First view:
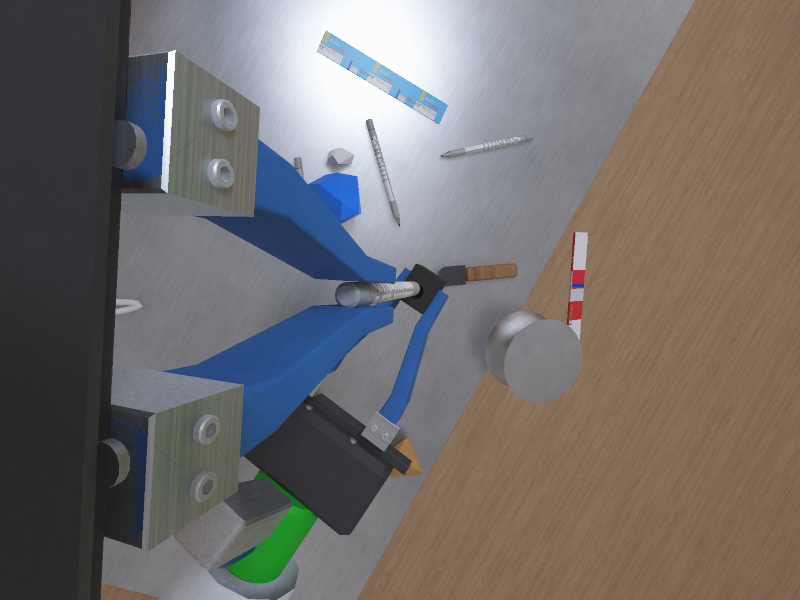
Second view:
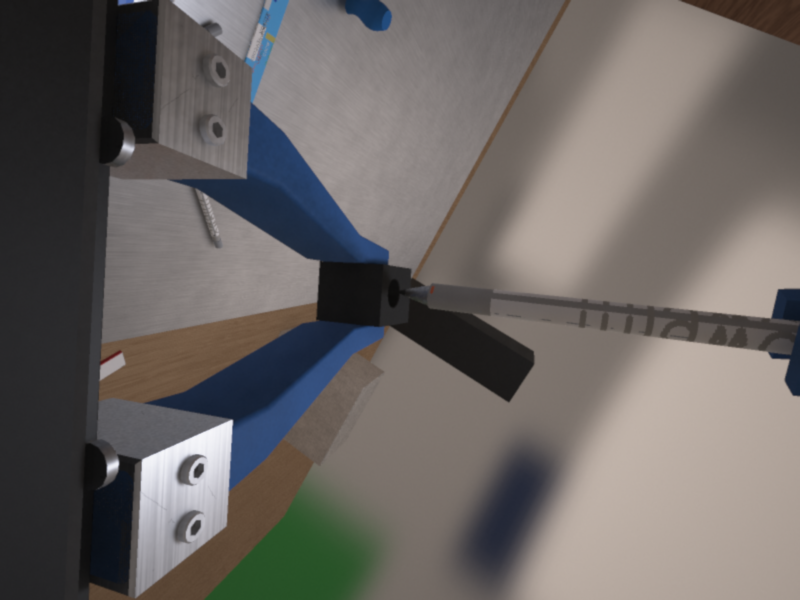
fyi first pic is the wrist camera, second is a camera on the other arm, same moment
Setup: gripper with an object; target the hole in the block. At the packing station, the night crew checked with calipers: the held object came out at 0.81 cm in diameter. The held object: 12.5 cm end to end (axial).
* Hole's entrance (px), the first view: (415, 291)
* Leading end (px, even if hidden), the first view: (416, 288)
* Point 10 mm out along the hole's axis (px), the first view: (412, 291)
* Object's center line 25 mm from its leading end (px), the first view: (408, 289)
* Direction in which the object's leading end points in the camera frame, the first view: [0.19, -0.03, 0.98]
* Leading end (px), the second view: (398, 291)
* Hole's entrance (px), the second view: (394, 293)
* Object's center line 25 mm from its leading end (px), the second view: (472, 300)
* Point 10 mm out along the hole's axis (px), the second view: (422, 295)
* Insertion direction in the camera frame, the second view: [-0.92, -0.07, 0.38]
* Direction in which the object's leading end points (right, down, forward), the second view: [-0.92, -0.11, 0.38]
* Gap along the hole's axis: 0.0007 m
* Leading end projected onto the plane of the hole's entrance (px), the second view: (396, 291)
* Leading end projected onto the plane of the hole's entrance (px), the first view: (416, 288)
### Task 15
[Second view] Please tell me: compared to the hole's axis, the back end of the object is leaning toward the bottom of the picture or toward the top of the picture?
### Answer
Down
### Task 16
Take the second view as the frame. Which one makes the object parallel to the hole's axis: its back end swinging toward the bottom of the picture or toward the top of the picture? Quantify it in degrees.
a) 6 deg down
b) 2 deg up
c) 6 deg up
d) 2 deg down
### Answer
b
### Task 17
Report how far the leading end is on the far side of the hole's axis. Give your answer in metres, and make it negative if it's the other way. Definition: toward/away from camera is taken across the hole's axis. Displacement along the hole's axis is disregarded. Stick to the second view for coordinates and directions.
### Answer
0.0018
